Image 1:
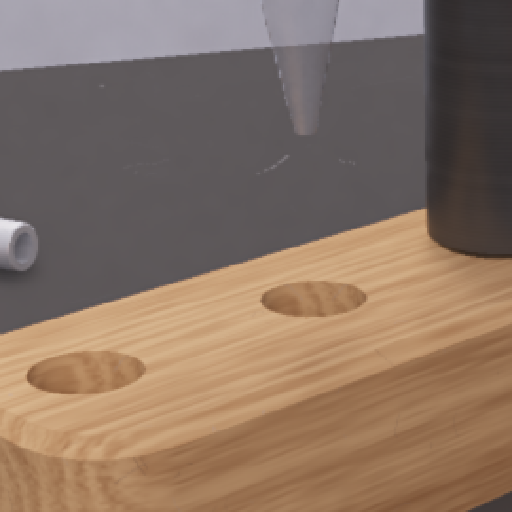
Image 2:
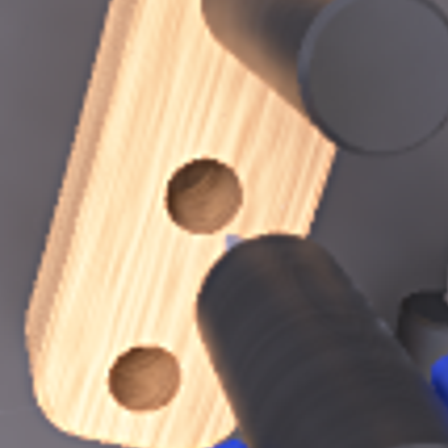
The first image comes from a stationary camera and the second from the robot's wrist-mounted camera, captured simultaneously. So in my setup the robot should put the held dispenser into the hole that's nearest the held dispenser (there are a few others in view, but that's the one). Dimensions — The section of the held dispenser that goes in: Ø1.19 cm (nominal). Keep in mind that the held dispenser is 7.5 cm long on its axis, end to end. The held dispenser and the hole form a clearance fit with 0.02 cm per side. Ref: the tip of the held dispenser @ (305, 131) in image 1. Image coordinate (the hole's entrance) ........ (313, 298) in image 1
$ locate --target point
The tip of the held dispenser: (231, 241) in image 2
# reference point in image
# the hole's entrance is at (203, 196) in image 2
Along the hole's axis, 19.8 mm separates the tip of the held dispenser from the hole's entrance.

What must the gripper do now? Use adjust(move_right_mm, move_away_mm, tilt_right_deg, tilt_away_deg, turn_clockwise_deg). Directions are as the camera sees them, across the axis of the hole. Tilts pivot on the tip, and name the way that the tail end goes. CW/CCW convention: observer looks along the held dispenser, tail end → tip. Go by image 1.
adjust(0.2, 0.0, 0, 0, 0)
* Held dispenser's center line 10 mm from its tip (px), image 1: (301, 43)
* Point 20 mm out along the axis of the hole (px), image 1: (307, 130)
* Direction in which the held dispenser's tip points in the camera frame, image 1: [-0.01, 0.91, 0.41]
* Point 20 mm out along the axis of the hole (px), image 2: (233, 241)
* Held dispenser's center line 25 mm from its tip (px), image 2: (275, 313)
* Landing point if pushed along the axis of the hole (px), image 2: (202, 197)
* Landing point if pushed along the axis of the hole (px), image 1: (312, 298)
